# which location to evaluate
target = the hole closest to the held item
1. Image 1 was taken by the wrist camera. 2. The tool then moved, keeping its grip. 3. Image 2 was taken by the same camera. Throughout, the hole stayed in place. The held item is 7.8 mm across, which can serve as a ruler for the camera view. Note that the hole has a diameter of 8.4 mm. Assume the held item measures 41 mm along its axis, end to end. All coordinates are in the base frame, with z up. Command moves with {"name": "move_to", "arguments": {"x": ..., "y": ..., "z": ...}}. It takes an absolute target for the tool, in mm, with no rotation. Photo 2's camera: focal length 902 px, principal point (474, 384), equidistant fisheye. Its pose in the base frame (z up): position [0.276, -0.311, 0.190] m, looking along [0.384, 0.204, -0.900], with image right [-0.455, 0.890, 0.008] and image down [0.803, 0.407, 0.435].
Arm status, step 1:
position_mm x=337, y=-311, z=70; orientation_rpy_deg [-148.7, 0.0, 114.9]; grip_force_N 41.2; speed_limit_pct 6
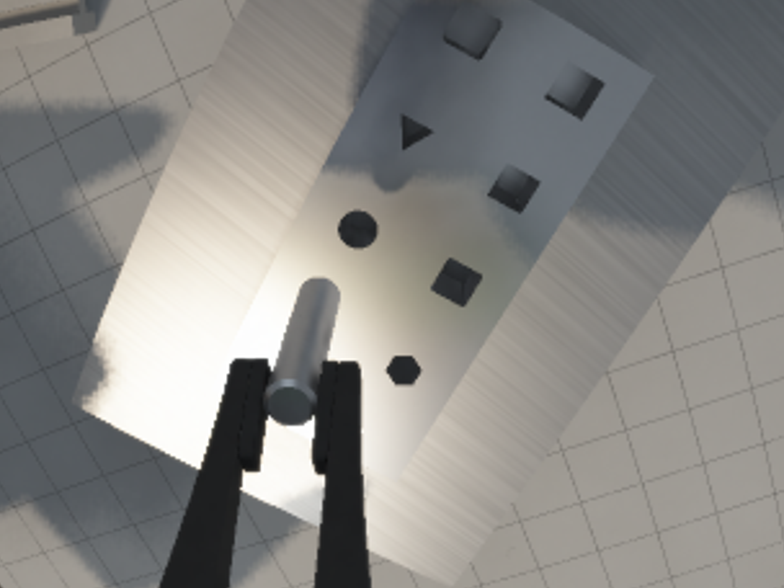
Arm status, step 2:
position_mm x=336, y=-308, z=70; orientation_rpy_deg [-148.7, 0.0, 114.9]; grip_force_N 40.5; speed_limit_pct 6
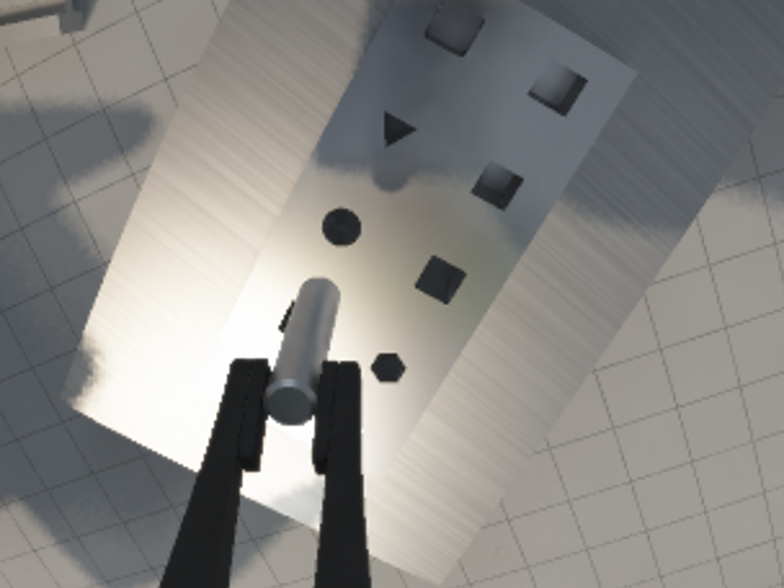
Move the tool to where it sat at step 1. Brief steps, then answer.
Now at x=336, y=-308, z=70
Move by x=1, y=-3, z=0
x: 336 + 1 = 337
y: -308 - 3 = -311
z: 70 + 0 = 70
Final answer: {"name": "move_to", "arguments": {"x": 337, "y": -311, "z": 70}}
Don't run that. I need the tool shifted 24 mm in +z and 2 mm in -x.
{"name": "move_to", "arguments": {"x": 334, "y": -308, "z": 94}}
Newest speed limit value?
6%
